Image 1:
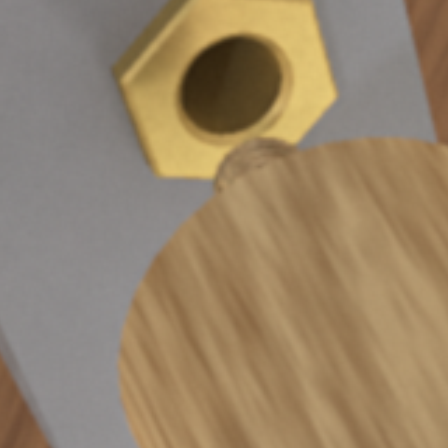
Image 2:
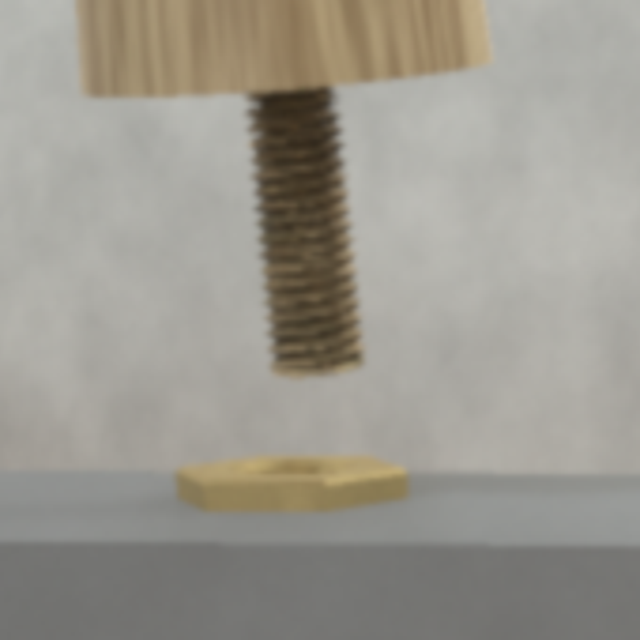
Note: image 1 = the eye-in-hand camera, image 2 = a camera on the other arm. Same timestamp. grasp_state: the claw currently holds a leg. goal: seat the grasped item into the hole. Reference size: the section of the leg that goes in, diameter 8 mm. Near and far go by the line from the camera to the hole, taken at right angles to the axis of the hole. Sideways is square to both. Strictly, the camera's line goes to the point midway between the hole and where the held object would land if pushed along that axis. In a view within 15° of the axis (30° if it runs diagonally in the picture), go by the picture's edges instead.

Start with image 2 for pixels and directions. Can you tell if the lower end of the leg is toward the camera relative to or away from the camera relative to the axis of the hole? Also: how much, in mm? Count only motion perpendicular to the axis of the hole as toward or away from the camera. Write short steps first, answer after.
Image 2: tip at (318, 368), hole at (292, 467)
Image 1: tip at (260, 178), hole at (235, 90)
Let g be the gap along the axis, d the offset away from image 2's camera, and s the offset to the right in image 2
s ≈ 2.2 mm
In image 2 it looks 8.0 mm out along the axis: 0.99 g + 0.12 d = 8.0
In image 1 it looks -3.0 mm across the axis (right is positive): 1.0 d - 0.08 s = -3.0
Solving: g = 8.4 mm, d = -2.8 mm
So: Toward, 2.8 mm

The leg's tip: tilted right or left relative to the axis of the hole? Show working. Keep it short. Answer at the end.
Tip at (318, 368)
20 mm back along its center line: (294, 124)
If it were straight, that would be at (316, 122)
The difference has a component of 22.2 px left
At about 12.62 px/mm, that's 22.2 / 12.62 = 1.8 mm
Its tail end leans asin(1.8 / 20) = 5° that way, so its tip points right
So: Right

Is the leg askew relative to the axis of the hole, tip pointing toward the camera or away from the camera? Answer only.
Away

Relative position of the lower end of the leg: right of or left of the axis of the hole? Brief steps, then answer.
Tip at (318, 368), hole at (292, 467)
Gap along the axis ≈ 8.4 mm
Pushed straight in, it lands at (319, 470)
Its miss has a component of 27.5 px right
Scale that way ≈ 12.41 px/mm
Offset = 27.5 / 12.41 = 2.2 mm
So: Right
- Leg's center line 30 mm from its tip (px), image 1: (376, 392)
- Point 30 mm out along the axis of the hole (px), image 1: (395, 283)
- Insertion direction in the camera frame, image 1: [-0.49, -0.57, 0.66]
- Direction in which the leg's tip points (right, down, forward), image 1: [-0.37, -0.57, 0.73]
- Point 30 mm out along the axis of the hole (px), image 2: (288, 103)
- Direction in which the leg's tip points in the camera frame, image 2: [0.07, 0.99, 0.15]
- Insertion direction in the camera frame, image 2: [0.00, 1.00, 0.04]
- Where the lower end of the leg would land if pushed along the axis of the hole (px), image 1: (220, 129)

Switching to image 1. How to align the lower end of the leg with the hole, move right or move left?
Right
